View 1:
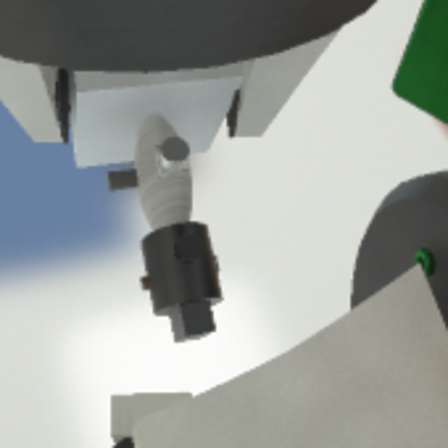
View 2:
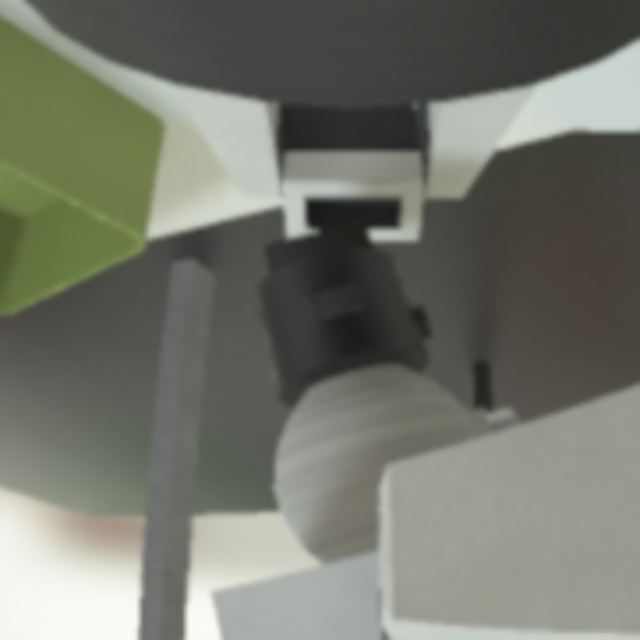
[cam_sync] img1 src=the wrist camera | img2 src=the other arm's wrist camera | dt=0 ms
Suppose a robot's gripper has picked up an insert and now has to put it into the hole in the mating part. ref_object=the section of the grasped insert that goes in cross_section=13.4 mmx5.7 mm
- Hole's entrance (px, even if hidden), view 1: (152, 406)
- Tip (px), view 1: (194, 338)
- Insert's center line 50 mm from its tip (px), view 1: (147, 100)
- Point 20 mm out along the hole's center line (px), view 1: (149, 299)
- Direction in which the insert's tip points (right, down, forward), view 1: [0.18, 0.90, -0.41]
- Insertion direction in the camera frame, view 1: [0.03, 0.78, -0.62]
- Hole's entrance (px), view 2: (353, 213)
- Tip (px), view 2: (316, 243)
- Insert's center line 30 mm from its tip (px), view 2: (376, 457)
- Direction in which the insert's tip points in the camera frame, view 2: [-0.26, -0.74, 0.62]
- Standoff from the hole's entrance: 0.0138 m
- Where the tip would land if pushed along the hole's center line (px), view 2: (320, 172)
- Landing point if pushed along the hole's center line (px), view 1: (198, 409)
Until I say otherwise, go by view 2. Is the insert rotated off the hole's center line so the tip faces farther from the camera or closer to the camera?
Closer
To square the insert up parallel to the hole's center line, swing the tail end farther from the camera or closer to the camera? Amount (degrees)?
Closer, 8 degrees
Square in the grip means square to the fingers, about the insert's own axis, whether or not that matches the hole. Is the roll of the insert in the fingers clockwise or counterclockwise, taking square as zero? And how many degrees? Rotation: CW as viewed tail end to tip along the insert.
Counterclockwise, 7 degrees
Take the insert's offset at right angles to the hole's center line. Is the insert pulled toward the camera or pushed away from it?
pulled
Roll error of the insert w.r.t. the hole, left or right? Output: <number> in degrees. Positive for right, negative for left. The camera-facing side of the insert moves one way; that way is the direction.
-6
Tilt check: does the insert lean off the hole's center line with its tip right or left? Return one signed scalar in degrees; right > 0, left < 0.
-14
